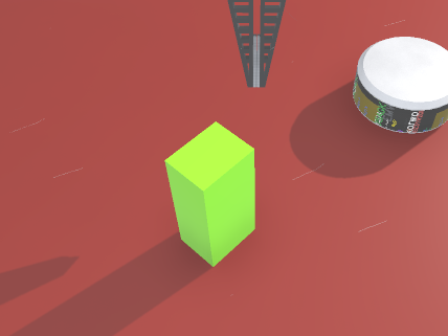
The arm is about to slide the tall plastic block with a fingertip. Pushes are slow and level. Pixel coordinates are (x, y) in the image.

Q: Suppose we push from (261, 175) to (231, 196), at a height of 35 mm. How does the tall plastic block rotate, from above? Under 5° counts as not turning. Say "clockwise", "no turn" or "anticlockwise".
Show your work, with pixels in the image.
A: In the image, it goes mostly left.
The center of mass is at (214, 198). Projected to the push's height, it's at (215, 207).
The push's line passes through the center of mass.
Pushing left, through the center of mass, slides it with almost no turn.
Answer: no turn
